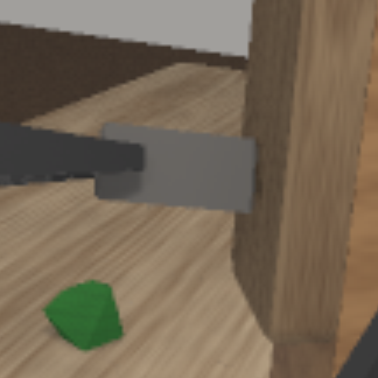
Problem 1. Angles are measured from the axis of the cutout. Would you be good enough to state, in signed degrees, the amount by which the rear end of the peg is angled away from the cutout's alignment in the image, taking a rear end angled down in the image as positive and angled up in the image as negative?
-6°
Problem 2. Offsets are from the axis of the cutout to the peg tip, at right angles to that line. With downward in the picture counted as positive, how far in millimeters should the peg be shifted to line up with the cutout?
-1.8 mm
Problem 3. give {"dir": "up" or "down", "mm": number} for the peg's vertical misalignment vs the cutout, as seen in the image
{"dir": "down", "mm": 1.8}
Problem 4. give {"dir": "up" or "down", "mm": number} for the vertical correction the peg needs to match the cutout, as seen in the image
{"dir": "up", "mm": 1.8}
